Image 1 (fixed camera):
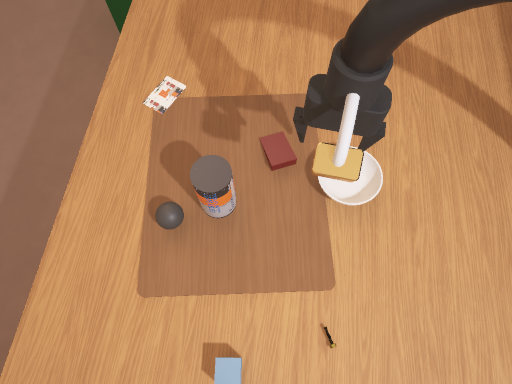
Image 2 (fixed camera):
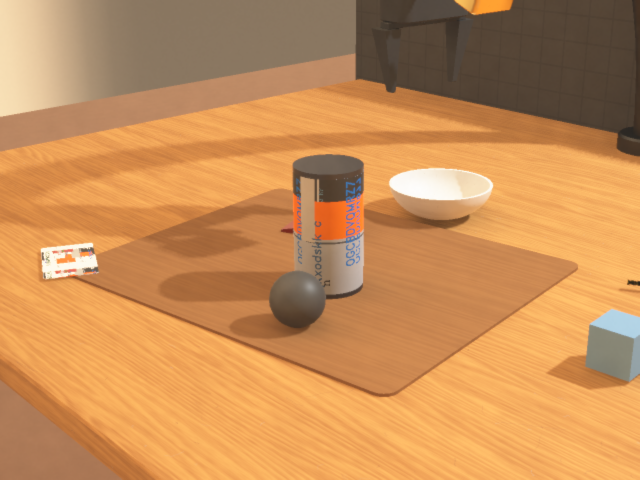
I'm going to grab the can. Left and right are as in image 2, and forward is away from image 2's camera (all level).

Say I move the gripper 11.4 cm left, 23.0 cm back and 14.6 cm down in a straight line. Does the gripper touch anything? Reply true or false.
true
